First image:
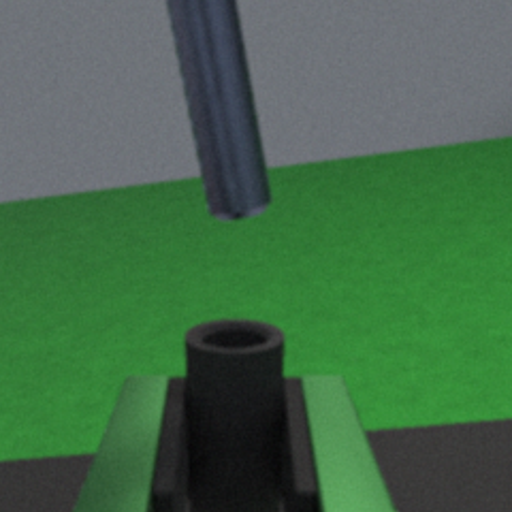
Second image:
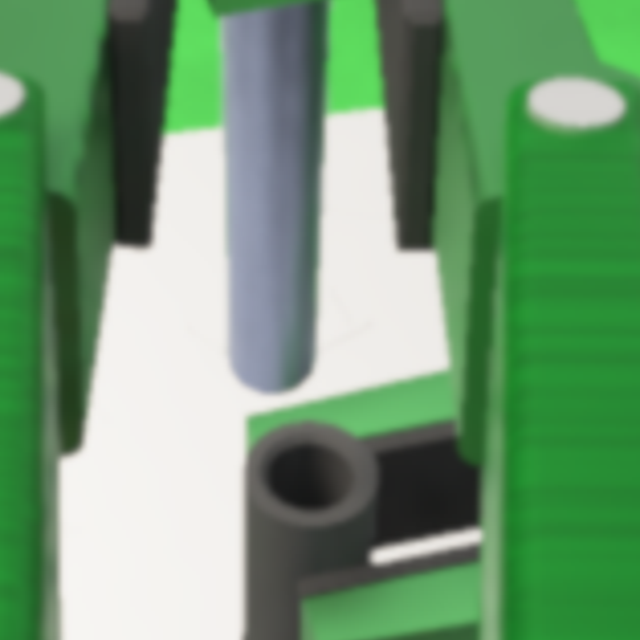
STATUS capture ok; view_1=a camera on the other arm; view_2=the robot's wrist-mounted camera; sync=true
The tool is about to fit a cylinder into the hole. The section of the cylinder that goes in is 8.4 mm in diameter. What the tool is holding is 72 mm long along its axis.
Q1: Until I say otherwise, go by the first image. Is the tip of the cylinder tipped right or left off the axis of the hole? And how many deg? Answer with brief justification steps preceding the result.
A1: Tip at (241,214)
20 mm back along its center line: (210,51)
If it were straight, that would be at (242,49)
The difference has a component of 31.7 px left
At about 8.26 px/mm, that's 31.7 / 8.26 = 3.8 mm
Its tail end leans asin(3.8 / 20) = 11° that way, so its tip points right
Answer: Right, 11°
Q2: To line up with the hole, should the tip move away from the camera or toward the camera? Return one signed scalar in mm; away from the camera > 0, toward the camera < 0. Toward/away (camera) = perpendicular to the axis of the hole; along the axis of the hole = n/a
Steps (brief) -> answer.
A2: The first image: tip at (241,214), hole at (234,335)
The second image: tip at (272,362), hole at (310,471)
Let g be the gap along the axis, d the offset away from the first image's camera, and s the offset to the right in the first image
s ≈ 0.9 mm
In the first image it looks 15.5 mm out along the axis: 0.94 g + 0.34 d = 15.5
In the second image it looks -3.9 mm across the axis (right is positive): -0.96 d - 0.29 s = -3.9
Solving: g = 15.1 mm, d = 3.8 mm
Answer: -3.8
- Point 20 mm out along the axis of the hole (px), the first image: (234,182)
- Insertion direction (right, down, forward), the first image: [0.00, 0.90, 0.44]
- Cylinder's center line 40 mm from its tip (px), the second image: (274,87)
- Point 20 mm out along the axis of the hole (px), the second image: (315,325)
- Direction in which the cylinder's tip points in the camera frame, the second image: [0.01, 0.69, 0.72]
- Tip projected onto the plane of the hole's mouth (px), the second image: (270,471)
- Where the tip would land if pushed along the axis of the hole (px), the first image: (241,325)
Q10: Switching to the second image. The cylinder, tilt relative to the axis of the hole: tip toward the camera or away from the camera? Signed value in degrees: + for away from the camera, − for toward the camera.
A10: 12
